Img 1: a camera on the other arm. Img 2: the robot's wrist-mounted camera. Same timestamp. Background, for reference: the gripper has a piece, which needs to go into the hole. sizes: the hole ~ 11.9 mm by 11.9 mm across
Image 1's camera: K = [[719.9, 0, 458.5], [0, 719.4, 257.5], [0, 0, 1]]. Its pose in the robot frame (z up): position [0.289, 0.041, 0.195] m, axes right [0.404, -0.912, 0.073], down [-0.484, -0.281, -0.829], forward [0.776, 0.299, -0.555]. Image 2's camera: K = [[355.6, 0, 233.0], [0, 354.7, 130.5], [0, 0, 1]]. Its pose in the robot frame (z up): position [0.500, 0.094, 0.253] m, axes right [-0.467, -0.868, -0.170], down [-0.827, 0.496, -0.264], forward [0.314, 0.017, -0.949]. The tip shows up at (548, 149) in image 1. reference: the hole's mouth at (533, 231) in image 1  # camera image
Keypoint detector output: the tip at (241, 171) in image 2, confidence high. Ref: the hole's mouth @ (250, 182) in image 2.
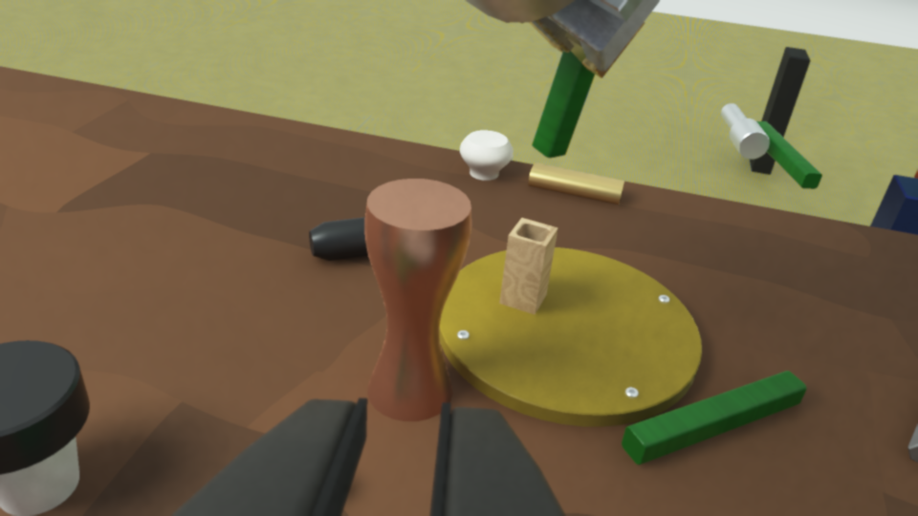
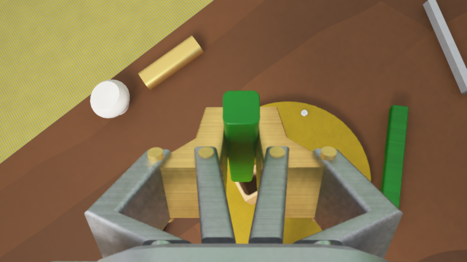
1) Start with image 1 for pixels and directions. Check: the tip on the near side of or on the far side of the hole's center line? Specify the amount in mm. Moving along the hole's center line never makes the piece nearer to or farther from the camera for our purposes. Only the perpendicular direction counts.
0.7 mm to the far side
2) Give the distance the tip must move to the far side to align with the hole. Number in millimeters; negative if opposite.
-0.7
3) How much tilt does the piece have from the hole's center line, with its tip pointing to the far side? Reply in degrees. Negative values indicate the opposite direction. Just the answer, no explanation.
+2
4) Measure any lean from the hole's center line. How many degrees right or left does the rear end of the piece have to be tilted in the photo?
9° left.
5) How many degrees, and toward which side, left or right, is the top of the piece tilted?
9 degrees, right
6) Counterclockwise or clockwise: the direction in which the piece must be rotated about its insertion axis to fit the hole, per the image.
counterclockwise
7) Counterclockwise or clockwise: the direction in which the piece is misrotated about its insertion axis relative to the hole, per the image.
clockwise
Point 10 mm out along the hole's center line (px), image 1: (536, 210)
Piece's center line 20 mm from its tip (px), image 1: (565, 102)
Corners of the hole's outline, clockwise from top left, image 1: (524, 221), (551, 228), (542, 242), (515, 234)
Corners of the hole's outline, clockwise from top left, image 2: (237, 179), (254, 169), (264, 186), (246, 196)
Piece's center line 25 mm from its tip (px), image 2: (241, 157)
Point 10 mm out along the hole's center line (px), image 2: (248, 180)
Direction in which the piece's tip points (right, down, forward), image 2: [0.02, 0.35, 0.94]
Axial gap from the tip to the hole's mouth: 36.6 mm
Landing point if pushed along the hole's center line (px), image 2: (250, 180)
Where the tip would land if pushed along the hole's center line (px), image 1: (536, 230)
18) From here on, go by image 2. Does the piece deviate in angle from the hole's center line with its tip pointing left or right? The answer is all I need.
Left
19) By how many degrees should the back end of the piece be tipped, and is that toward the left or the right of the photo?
8°, toward the left.
